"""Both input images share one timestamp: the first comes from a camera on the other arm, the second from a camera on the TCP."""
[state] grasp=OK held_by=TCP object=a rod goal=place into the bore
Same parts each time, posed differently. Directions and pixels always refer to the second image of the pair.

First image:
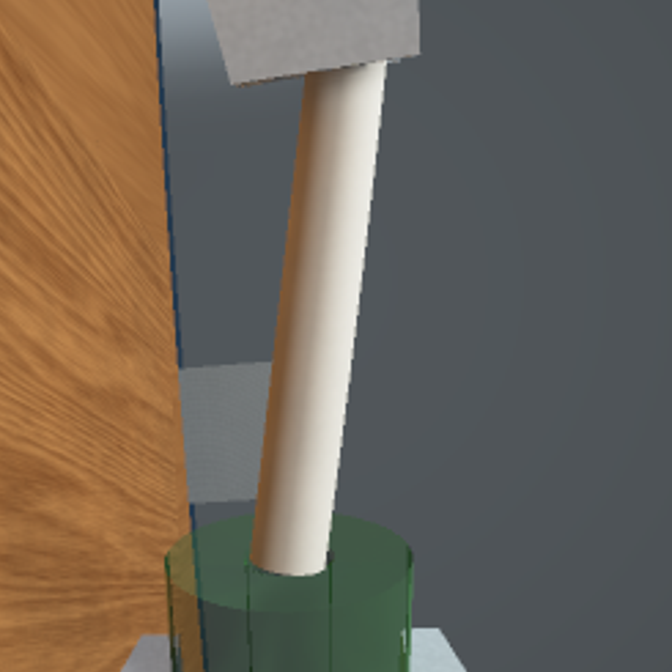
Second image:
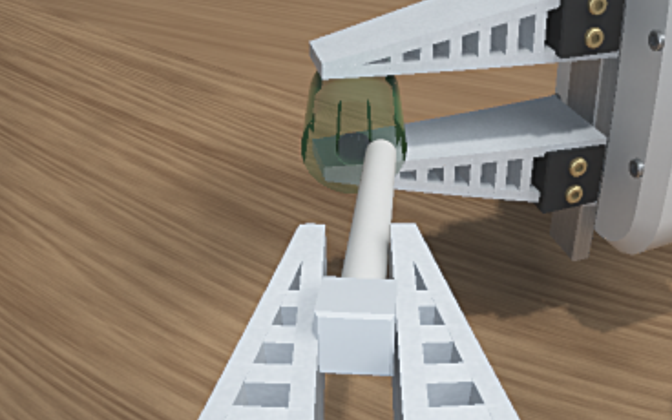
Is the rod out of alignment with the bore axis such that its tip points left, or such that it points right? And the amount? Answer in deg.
4.4 deg right
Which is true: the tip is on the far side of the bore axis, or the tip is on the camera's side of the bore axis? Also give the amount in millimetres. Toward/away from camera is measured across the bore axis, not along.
0 mm
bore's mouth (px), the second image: (354, 149)
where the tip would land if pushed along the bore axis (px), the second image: (380, 149)
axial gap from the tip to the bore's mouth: 2 mm

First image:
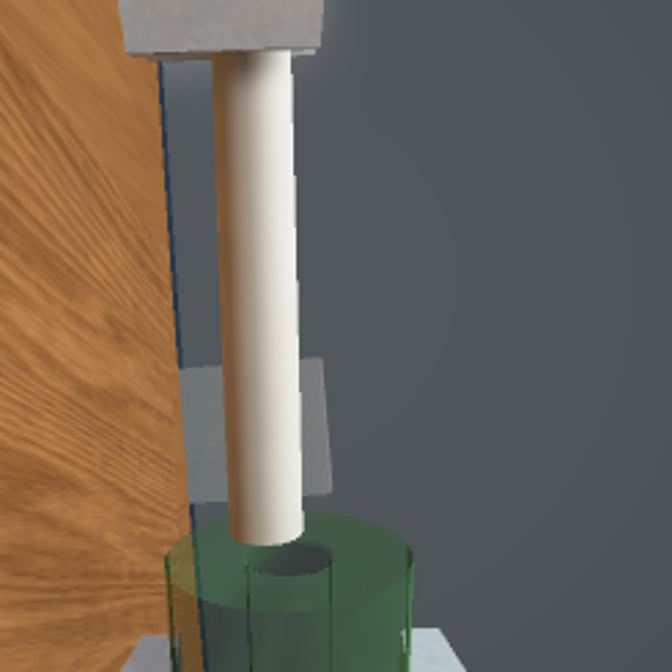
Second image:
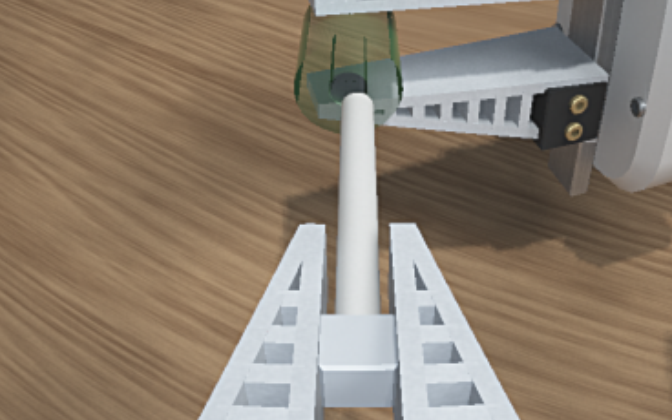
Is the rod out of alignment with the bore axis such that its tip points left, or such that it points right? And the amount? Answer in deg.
0.0 deg
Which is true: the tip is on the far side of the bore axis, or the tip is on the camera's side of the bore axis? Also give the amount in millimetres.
2 mm to the far side
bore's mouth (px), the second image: (348, 89)
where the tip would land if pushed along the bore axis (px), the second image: (357, 97)
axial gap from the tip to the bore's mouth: 3 mm
